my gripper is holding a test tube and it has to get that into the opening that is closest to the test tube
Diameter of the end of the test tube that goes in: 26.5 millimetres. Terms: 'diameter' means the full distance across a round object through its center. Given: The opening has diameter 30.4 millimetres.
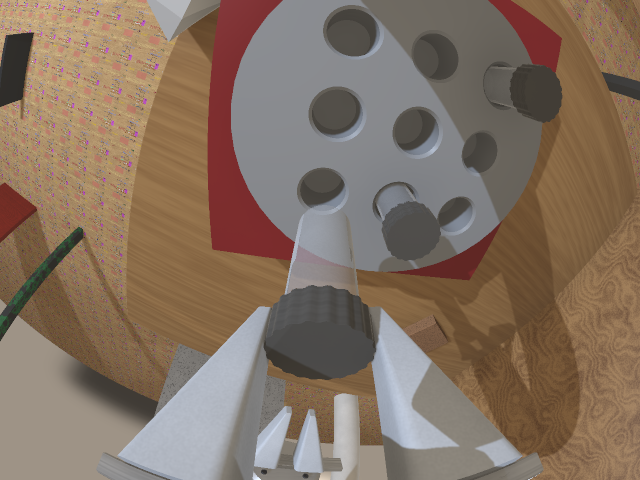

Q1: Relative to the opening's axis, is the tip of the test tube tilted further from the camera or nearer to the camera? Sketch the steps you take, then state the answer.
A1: If it were straight, the test tube would be seen about 32° from end-on
It's seen about 30° from end-on
Its back end leans 32 - 30 = 2° nearer to the camera, so its tip points further from the camera
Answer: further
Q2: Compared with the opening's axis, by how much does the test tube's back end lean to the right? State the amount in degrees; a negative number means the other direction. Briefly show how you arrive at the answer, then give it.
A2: Tip at x=324, y=227
50 mm back along its center line: x=321, y=298
If it were straight, that would be at x=326, y=301
The difference has a component of 5.0 px to the left
At about 2.79 px/mm, that's 5.0 / 2.79 = 1.8 mm
Its back end leans asin(1.8 / 50) = 2° that way, so its tip points to the right
Answer: -2
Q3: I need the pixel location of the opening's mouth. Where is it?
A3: x=323, y=192
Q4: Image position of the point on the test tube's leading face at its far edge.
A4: x=325, y=246
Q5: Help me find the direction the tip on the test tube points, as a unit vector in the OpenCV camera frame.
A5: [0.03, -0.54, 0.84]
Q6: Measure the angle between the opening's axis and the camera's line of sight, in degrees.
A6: 24
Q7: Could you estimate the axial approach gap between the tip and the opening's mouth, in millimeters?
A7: 44.1
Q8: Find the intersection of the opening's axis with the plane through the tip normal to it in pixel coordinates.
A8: x=324, y=227
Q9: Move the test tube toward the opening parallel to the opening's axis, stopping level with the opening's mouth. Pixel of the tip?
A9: x=323, y=192
